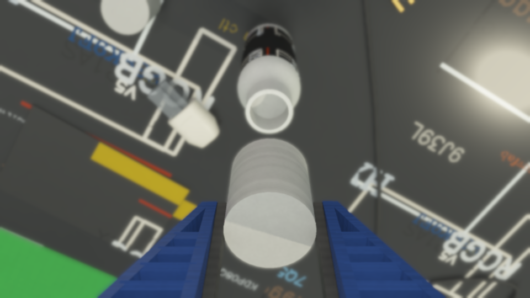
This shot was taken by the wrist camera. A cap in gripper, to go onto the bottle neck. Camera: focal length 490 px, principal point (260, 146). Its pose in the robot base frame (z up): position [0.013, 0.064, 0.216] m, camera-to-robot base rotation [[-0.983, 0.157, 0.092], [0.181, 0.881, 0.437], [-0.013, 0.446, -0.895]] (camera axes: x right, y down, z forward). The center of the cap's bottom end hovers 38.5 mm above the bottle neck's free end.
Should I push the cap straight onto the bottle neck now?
Yes. It's lined up and straight, so push it straight on.
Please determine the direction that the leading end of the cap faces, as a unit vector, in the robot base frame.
[0.00, 0.00, -1.00]
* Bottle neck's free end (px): (269, 112)
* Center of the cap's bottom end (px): (269, 172)
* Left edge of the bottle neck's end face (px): (245, 112)
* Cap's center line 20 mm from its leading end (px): (269, 219)
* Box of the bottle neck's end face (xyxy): [245, 89, 292, 133]
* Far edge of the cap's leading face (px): (269, 204)
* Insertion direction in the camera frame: [0.01, -0.45, 0.89]
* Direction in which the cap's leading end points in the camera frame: [0.01, -0.45, 0.89]
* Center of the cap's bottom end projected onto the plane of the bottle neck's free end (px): (269, 111)
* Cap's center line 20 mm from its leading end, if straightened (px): (269, 219)
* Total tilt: 0 degrees
